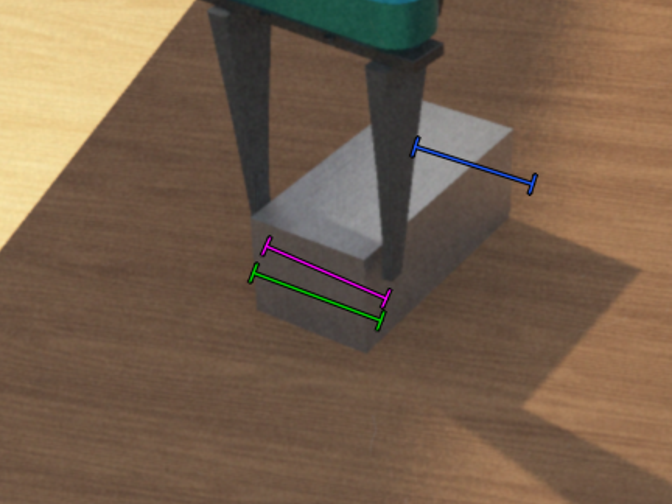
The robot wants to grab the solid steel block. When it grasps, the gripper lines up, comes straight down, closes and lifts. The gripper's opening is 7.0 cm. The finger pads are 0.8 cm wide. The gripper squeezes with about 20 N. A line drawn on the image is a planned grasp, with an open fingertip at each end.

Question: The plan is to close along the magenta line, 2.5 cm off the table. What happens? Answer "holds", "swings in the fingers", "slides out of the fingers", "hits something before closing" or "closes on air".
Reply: swings in the fingers
